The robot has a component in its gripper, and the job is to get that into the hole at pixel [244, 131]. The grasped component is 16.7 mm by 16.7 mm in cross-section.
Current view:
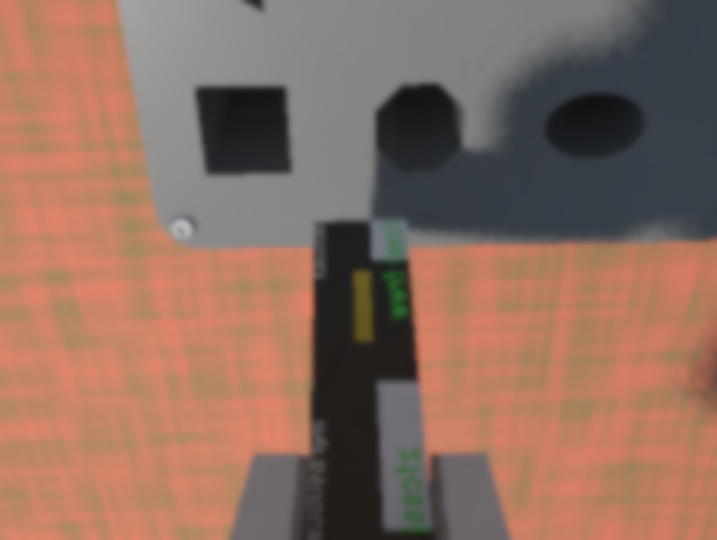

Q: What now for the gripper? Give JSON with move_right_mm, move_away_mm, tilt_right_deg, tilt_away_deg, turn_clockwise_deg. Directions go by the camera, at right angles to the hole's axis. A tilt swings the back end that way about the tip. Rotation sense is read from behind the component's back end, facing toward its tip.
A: {"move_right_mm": -24.6, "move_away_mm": -11.2, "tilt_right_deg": -2, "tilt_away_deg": -10, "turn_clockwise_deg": 0}
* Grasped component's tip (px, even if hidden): (360, 254)
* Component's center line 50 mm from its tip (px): (366, 460)
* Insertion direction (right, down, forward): [0.00, -0.66, 0.75]
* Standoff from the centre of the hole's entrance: 23 mm
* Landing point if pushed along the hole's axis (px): (359, 200)
